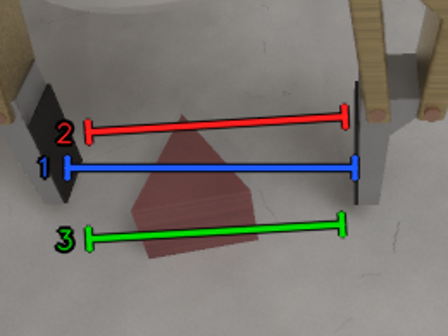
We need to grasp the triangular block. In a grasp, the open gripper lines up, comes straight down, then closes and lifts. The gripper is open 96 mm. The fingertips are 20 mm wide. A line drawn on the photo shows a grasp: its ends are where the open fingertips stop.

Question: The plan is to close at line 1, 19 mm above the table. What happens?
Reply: It's held firmly, and lifts cleanly.
